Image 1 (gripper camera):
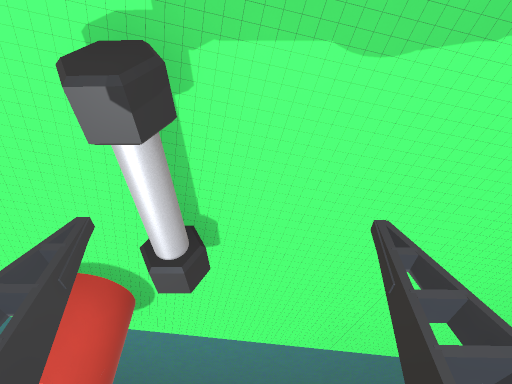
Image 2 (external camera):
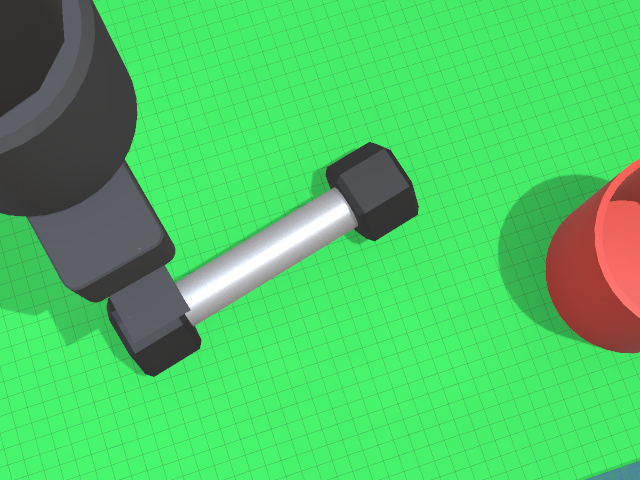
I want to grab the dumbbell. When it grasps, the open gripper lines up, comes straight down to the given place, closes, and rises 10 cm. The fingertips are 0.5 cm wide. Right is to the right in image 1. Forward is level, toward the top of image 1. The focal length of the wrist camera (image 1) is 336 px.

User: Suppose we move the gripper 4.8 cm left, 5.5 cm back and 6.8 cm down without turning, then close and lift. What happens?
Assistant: It's held firmly, and lifts cleanly.
